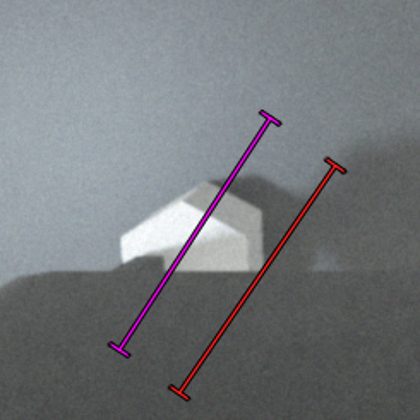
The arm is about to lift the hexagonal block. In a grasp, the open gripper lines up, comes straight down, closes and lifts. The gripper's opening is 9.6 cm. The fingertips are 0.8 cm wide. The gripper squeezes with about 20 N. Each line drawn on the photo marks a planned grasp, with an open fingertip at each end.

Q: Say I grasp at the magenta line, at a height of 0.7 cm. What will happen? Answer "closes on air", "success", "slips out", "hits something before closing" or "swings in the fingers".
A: success
